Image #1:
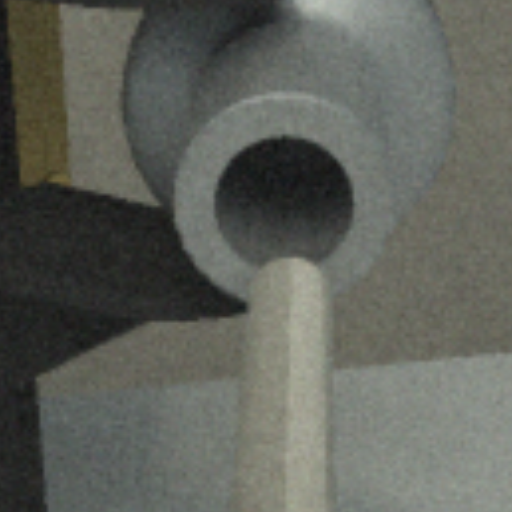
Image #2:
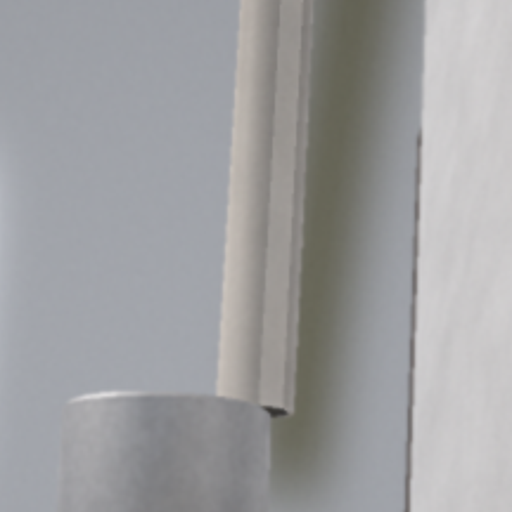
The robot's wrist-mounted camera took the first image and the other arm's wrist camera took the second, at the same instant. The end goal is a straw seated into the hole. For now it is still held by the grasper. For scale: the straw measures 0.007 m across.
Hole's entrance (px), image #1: [284, 205]
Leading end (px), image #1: [289, 296]
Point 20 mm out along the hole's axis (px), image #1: [280, 286]
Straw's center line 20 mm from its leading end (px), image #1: [286, 396]
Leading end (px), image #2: [254, 411]
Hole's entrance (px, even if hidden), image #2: [166, 410]
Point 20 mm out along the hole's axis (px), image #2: [174, 199]
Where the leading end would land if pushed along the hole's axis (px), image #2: [254, 414]
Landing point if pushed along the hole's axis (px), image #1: [289, 295]
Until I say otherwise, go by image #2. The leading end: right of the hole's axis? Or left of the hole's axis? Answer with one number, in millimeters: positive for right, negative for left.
7.9
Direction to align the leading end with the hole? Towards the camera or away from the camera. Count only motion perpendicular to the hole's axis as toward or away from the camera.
Towards
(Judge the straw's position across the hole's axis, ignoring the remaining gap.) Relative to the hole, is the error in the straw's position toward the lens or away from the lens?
Away from the lens
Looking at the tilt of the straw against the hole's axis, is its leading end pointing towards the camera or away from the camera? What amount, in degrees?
0°
